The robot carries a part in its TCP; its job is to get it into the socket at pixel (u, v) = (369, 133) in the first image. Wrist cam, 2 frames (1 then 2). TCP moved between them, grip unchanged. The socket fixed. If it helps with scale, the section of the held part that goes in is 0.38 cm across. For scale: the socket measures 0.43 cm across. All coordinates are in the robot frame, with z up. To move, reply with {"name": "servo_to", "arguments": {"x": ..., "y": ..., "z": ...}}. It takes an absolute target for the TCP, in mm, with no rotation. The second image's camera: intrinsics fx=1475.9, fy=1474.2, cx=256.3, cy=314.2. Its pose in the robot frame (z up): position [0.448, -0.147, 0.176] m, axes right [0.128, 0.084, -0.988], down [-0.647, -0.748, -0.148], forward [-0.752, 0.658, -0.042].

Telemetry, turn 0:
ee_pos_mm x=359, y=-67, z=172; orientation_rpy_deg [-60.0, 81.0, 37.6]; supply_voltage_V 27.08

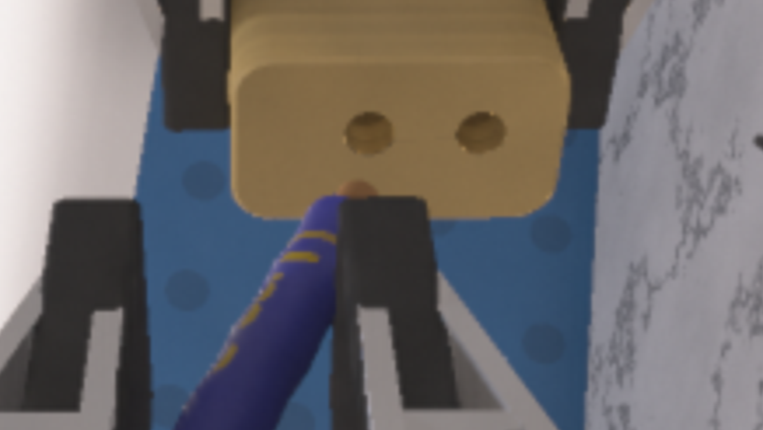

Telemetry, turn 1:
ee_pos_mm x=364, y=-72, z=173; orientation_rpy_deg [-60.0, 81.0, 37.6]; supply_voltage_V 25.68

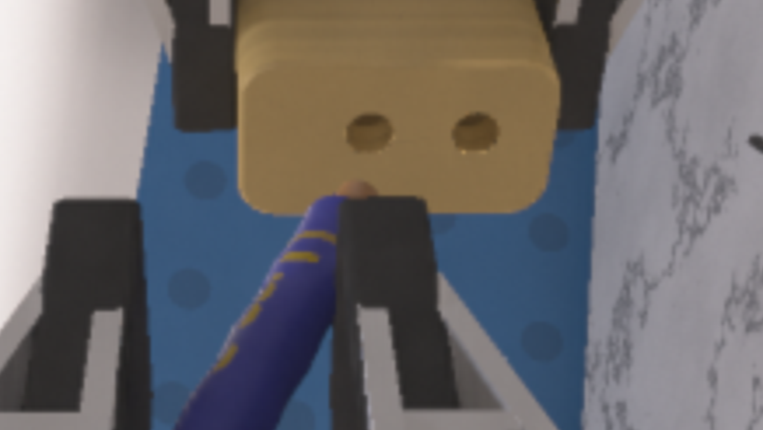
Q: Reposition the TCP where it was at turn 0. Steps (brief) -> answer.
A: Now at x=364, y=-72, z=173
Move by x=-5, y=5, z=-1
x: 364 - 5 = 359
y: -72 + 5 = -67
z: 173 - 1 = 172
=> {"name": "servo_to", "arguments": {"x": 359, "y": -67, "z": 172}}
